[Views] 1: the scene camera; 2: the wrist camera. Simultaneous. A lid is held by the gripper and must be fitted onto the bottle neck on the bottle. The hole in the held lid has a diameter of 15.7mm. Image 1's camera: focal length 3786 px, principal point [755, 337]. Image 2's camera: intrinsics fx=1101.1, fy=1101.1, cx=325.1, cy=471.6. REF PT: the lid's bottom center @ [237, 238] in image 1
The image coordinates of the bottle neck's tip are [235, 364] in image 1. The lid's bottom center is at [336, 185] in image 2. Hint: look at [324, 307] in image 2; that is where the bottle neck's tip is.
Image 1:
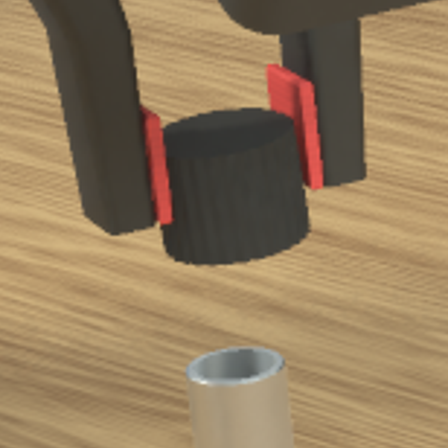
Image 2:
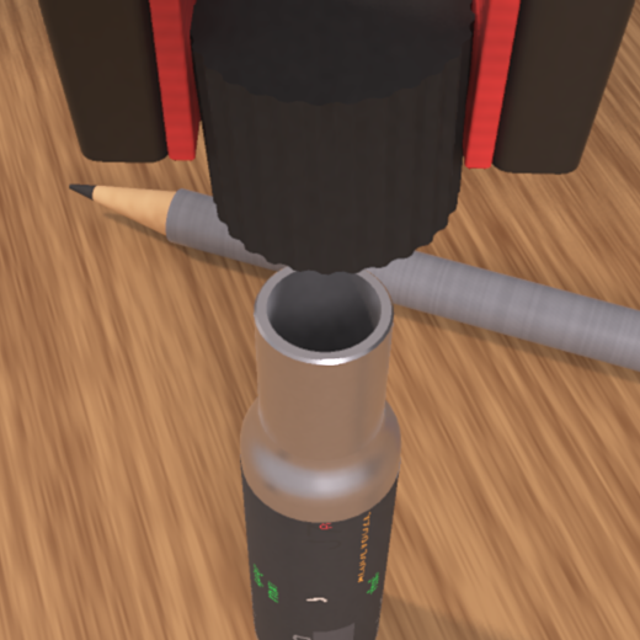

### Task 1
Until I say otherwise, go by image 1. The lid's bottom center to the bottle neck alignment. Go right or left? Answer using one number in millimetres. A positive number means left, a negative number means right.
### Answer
2.4

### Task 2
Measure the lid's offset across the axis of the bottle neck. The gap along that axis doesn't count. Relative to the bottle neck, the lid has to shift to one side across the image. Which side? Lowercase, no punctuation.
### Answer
left

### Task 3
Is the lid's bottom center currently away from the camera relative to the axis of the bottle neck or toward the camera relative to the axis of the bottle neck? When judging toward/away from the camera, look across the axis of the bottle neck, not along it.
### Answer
Toward

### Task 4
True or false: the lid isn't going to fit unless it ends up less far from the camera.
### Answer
False

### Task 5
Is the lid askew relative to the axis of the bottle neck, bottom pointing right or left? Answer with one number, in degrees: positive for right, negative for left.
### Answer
3.0

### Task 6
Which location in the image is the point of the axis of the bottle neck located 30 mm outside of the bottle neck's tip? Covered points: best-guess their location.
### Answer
[212, 169]

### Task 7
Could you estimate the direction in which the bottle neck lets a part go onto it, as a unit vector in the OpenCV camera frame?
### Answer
[0.06, 0.93, 0.37]

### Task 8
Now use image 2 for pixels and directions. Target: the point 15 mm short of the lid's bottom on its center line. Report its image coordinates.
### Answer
[330, 25]

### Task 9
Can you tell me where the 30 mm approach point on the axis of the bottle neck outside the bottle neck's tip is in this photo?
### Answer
[330, 53]

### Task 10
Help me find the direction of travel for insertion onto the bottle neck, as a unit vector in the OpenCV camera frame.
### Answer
[-0.02, 0.55, 0.83]

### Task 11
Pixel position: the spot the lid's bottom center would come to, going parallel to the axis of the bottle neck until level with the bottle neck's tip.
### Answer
[330, 344]

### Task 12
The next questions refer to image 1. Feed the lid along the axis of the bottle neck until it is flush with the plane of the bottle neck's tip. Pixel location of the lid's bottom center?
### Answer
[253, 373]
